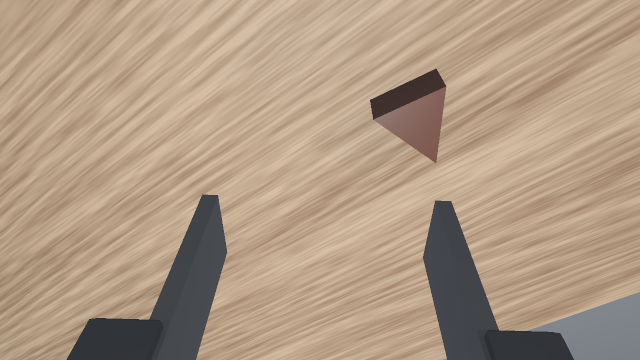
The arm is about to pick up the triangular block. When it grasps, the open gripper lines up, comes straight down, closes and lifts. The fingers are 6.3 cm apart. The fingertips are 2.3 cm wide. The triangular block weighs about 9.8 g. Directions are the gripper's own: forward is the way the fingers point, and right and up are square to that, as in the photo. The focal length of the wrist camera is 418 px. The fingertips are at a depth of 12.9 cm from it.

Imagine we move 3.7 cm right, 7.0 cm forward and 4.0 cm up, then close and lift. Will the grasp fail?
Yes.
